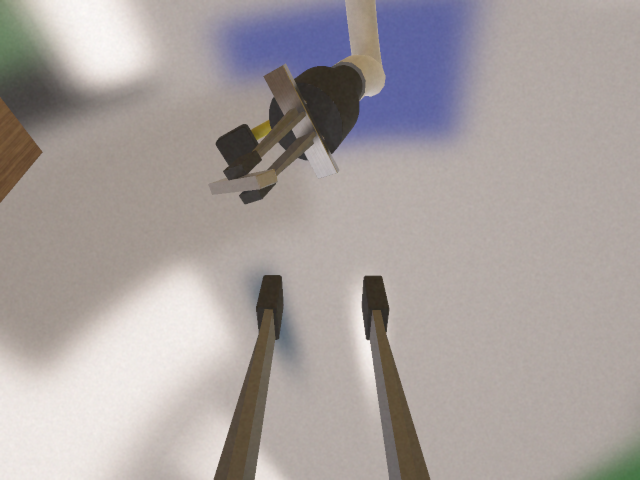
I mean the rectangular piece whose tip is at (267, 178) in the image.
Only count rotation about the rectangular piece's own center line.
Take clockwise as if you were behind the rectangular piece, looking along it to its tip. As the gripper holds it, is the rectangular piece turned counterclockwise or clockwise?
Counterclockwise
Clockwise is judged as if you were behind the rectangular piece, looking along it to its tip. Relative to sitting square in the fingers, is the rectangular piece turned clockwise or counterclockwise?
Counterclockwise
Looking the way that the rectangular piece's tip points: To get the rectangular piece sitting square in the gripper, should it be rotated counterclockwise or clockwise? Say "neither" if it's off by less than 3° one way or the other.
Clockwise
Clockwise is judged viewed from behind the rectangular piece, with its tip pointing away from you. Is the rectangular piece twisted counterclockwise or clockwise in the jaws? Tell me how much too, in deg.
15° counterclockwise
